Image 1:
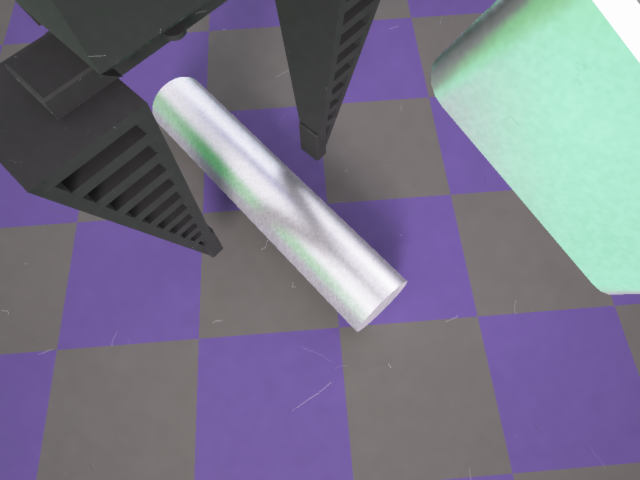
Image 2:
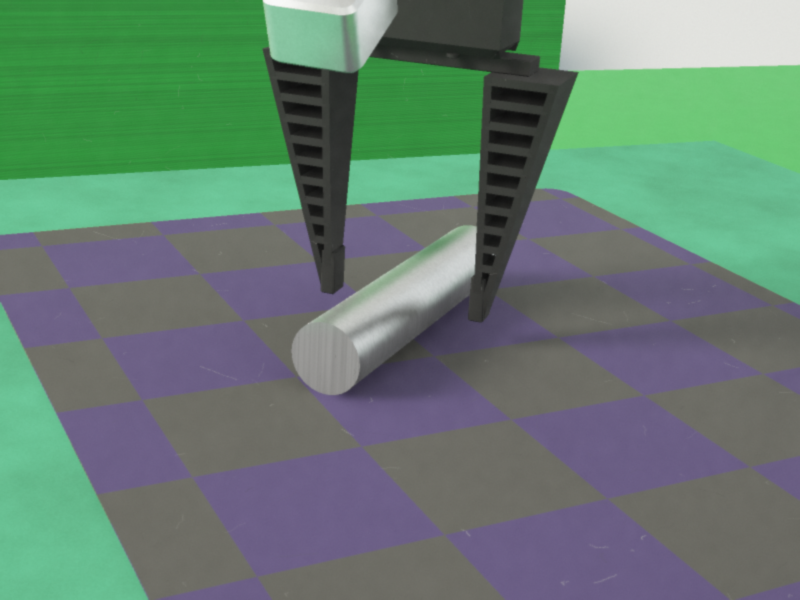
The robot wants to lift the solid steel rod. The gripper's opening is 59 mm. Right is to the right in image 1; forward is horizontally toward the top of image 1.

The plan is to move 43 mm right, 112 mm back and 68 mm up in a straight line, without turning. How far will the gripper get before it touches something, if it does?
All the way
